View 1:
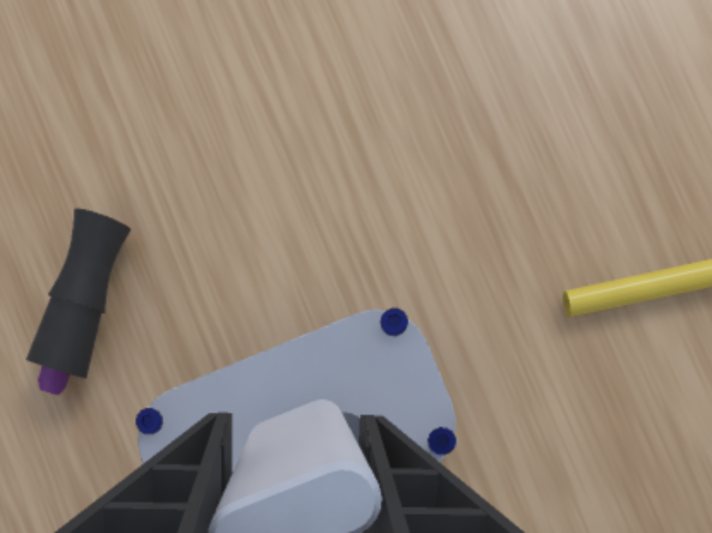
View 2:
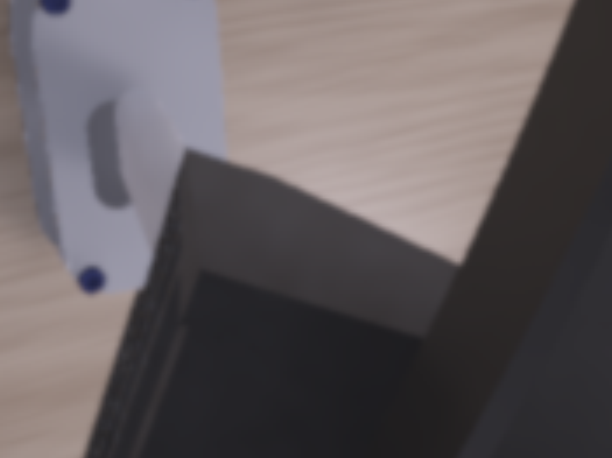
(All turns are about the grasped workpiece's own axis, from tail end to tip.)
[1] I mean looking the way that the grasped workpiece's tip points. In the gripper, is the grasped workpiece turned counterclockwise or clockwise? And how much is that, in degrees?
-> Counterclockwise, 23 degrees
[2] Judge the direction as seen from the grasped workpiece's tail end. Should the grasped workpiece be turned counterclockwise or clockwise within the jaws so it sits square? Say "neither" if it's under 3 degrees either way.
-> Clockwise
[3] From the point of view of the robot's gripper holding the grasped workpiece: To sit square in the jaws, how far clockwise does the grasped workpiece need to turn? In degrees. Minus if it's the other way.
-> 23
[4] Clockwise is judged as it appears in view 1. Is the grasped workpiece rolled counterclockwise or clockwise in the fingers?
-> Counterclockwise
